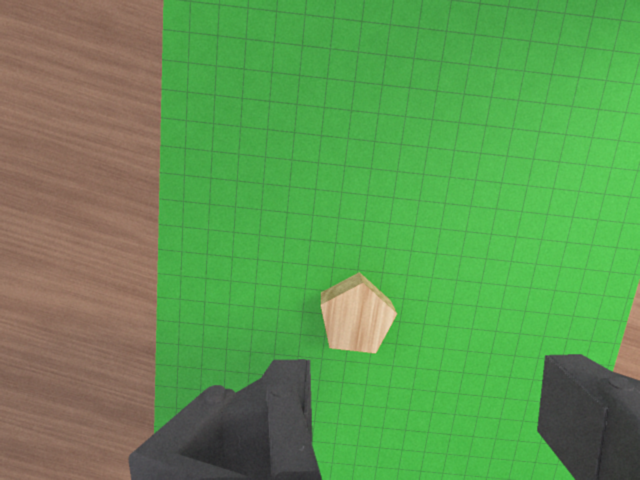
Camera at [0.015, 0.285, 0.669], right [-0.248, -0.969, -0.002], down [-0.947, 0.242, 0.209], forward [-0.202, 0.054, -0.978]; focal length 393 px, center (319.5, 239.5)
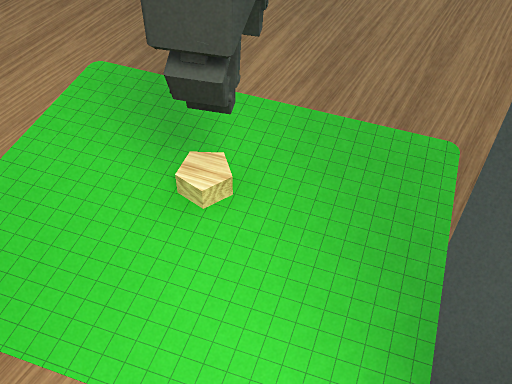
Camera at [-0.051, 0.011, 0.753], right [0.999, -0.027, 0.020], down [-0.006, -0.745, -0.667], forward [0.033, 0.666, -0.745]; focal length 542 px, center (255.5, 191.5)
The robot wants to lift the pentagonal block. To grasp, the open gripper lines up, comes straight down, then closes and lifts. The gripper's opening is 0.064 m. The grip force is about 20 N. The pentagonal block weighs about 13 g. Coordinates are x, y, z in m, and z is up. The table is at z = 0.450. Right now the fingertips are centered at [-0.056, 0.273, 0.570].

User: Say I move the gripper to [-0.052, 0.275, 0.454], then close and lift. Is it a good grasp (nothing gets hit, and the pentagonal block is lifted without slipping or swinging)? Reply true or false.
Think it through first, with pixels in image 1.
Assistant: Open fingertips: [310, 267] and [423, 265]
Their height above the table: 0.004 m
Way in: clear.
The fingers overlap it by 0.016 m from their tips.
They meet a corner or a slope.
That's too steep for friction to hold.
Answer: false
